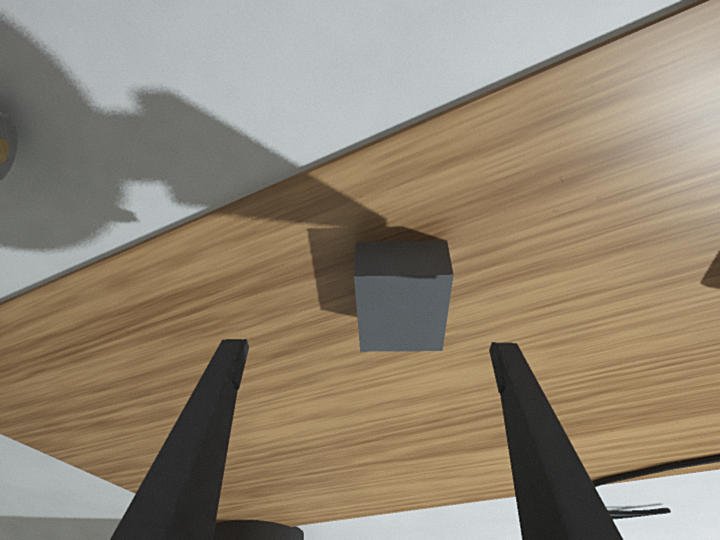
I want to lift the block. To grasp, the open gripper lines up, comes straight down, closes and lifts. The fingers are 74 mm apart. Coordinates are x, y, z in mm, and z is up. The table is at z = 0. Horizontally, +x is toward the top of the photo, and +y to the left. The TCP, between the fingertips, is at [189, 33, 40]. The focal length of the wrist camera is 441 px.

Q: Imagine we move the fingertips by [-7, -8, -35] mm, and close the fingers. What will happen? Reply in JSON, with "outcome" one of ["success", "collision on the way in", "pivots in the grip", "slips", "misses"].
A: {"outcome": "success"}

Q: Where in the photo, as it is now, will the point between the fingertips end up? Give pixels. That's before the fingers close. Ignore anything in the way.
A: [390, 279]

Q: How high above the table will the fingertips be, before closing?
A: 5 mm

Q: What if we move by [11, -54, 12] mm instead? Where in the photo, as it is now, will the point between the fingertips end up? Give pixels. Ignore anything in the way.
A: [568, 360]

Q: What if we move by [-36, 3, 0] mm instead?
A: [359, 402]
